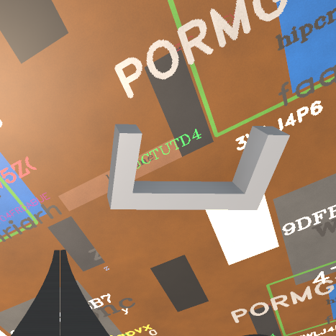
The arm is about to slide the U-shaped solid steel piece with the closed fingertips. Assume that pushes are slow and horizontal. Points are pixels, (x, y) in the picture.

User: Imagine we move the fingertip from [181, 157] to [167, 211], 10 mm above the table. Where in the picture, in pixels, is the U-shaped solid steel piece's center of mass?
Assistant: [186, 179]

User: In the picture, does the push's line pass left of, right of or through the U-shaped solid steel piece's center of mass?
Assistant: Left of it

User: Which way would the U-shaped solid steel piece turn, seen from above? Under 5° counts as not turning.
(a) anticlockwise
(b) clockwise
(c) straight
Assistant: a
